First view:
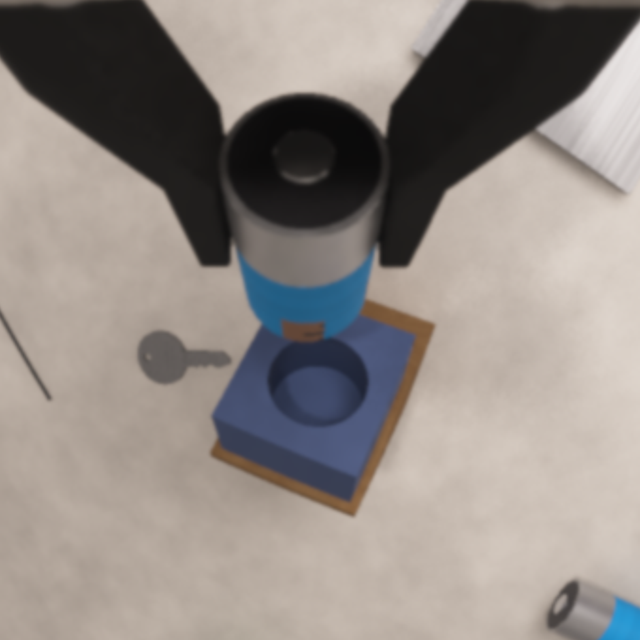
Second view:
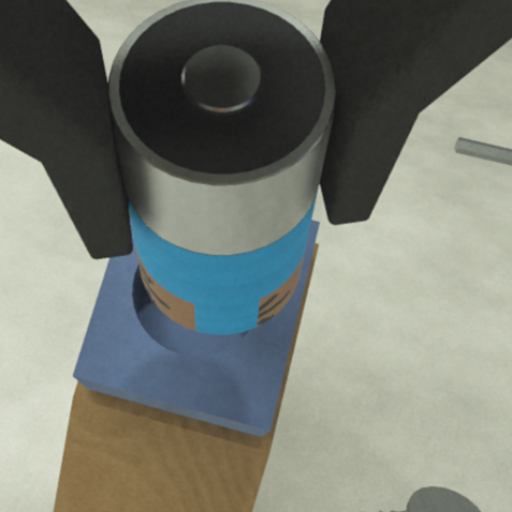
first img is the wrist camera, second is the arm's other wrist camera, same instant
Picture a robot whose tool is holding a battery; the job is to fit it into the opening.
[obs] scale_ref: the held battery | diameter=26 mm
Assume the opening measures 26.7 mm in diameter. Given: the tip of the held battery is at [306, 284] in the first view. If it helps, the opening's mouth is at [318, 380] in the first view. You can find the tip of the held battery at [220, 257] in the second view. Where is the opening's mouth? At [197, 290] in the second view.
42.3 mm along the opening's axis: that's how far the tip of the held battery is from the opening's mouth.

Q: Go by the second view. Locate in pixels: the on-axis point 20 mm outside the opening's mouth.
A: [197, 269]
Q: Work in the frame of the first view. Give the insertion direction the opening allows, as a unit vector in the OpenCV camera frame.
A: [0.00, 0.63, 0.78]
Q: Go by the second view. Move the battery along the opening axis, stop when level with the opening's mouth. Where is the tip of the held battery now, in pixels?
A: [215, 304]
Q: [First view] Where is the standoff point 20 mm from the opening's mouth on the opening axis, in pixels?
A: [319, 346]
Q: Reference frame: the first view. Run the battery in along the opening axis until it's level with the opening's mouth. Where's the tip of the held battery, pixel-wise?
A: [305, 368]
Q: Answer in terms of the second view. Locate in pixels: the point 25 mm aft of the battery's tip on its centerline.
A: [221, 185]
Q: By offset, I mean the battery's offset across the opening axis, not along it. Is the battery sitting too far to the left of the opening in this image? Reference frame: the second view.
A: No
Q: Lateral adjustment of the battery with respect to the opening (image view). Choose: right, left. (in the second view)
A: Left
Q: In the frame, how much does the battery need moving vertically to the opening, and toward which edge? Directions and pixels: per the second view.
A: 3 mm, toward the top edge
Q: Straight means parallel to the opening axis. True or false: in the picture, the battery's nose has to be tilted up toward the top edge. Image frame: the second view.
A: True
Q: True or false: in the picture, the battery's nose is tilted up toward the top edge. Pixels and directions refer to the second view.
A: False
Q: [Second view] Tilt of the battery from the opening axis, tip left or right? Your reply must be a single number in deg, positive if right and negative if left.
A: 1
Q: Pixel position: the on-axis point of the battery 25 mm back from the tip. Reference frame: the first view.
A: [305, 232]
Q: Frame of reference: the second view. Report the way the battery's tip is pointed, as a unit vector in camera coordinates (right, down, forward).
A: [-0.01, 0.49, 0.87]
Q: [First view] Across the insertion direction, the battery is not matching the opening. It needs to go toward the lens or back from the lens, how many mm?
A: Toward the lens, 3 mm.
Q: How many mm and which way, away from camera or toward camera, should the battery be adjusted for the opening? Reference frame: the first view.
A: 3 mm toward the camera.
